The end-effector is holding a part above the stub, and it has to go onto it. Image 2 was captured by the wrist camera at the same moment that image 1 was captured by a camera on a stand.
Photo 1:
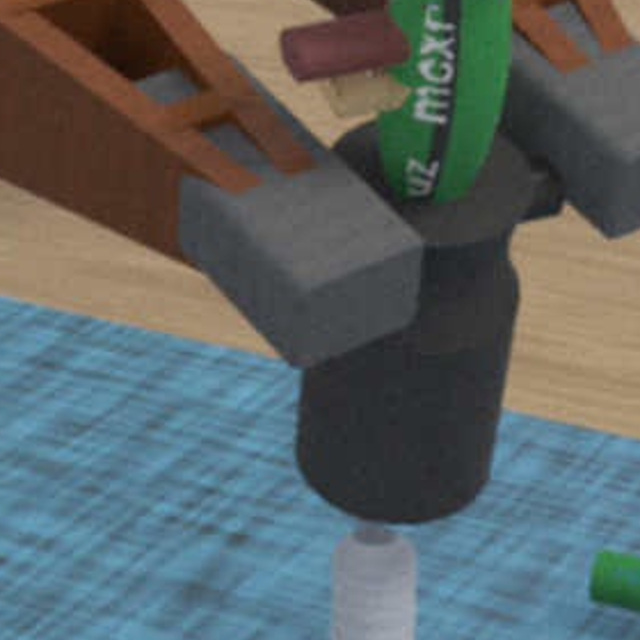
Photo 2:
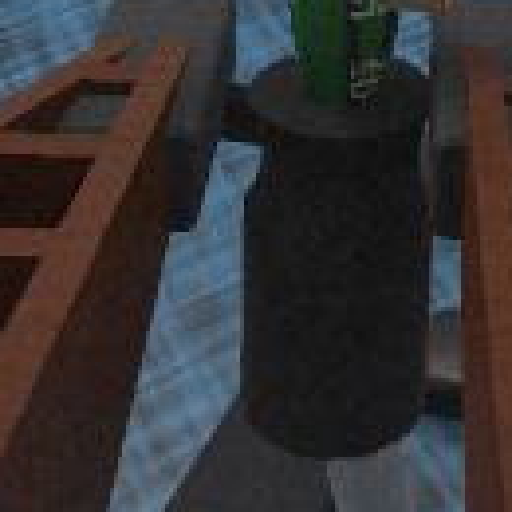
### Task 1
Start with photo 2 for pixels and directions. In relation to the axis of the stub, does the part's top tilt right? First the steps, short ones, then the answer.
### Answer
Leading end at (333,397)
30 mm back along its center line: (343,85)
If it were straight, that would be at (284,159)
The difference has a component of 72.9 px right
At about 12.49 px/mm, that's 72.9 / 12.49 = 5.8 mm
Its top leans asin(5.8 / 30) = 11° that way, so its leading end points left
Answer: Yes
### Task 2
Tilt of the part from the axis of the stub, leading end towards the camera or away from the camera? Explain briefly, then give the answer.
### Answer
Leading end at (333,397)
30 mm back along its center line: (343,85)
If it were straight, that would be at (284,159)
The difference has a component of 73.6 px away from the camera
At about 9.02 px/mm, that's 73.6 / 9.02 = 8.2 mm
Its top leans asin(8.2 / 30) = 16° that way, so its leading end points towards the camera
Answer: Towards
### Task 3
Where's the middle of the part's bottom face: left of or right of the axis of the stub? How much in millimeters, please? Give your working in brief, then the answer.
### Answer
Leading end at (333,397), stub at (362,443)
Gap along the axis ≈ 6.9 mm
Pushed straight on, it lands at (343,445)
Its miss has a component of 18.9 px left
Scale that way ≈ 11.26 px/mm
Offset = 18.9 / 11.26 = 1.7 mm
Answer: Left, 1.7 mm
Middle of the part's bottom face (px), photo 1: (392,455)
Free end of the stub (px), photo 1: (374,535)
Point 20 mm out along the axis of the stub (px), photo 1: (378,313)
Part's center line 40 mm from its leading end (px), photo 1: (443,62)
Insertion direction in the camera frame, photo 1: [0.02, 0.91, 0.42]
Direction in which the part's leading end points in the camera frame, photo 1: [-0.03, 0.72, 0.70]
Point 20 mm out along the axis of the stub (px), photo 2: (334,298)
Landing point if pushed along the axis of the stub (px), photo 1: (391,529)
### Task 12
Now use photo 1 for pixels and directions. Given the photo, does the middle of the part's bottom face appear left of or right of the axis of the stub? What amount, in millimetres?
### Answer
Right, 1.4 mm
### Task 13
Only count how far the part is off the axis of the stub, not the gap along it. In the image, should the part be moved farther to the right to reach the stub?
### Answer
No
